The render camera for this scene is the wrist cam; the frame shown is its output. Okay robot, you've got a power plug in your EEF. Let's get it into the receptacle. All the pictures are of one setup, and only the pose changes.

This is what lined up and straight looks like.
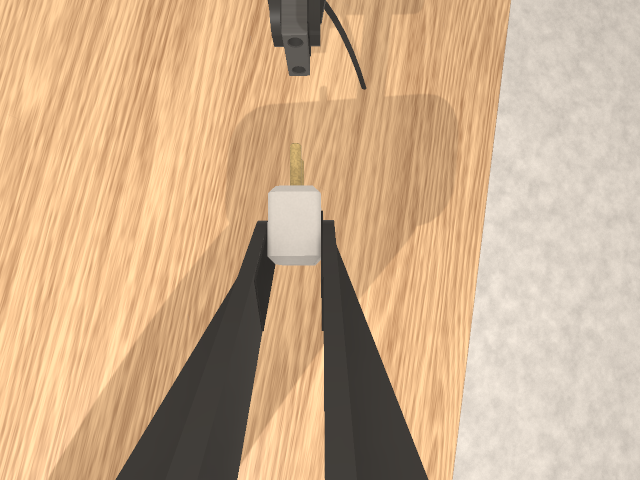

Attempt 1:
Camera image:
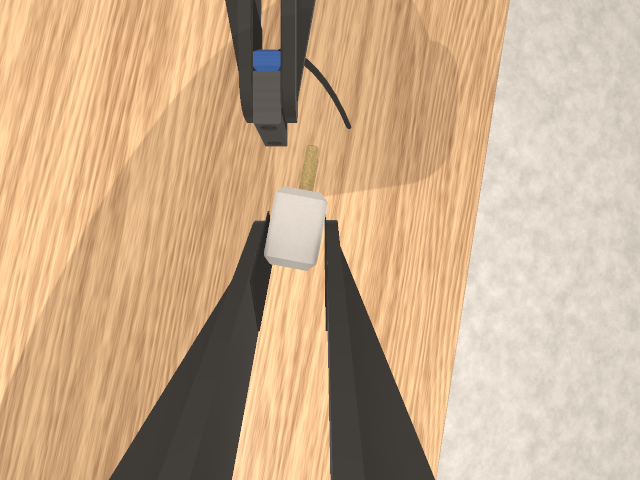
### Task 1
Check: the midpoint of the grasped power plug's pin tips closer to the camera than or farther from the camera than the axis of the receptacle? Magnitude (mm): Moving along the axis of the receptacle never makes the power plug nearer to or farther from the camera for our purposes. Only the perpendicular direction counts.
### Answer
Farther, 3 mm
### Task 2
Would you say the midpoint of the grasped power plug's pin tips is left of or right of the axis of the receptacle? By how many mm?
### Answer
Right, 16 mm
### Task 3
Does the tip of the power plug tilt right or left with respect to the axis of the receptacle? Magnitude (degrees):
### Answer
Right, 11°
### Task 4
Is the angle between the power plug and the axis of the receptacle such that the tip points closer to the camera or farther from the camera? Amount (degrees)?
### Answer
Closer, 1°
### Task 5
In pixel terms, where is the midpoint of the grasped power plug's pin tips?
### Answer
(313, 152)
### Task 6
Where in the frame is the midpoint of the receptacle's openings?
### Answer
(272, 136)

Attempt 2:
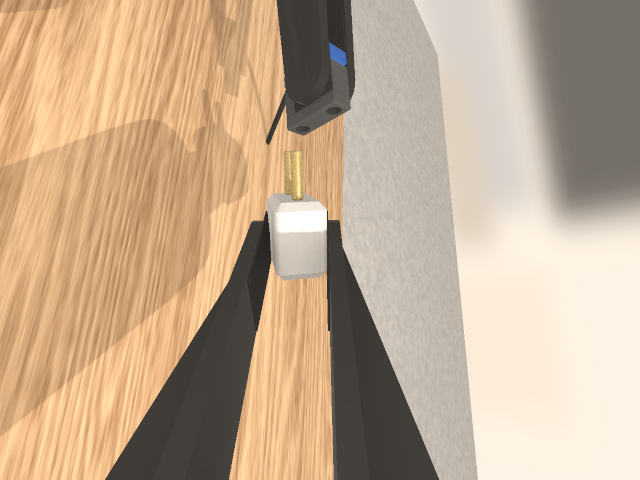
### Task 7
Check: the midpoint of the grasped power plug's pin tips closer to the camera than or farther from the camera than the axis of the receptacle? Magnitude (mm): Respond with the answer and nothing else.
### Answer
Closer, 12 mm
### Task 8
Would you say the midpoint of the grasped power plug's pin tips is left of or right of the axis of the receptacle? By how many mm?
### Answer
Left, 11 mm
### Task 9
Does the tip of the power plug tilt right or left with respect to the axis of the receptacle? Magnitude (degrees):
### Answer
Right, 3°
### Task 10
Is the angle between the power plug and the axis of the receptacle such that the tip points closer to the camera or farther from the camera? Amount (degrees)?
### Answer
Closer, 23°
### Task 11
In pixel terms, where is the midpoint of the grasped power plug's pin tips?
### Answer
(292, 150)
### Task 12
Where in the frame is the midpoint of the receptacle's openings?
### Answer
(317, 120)
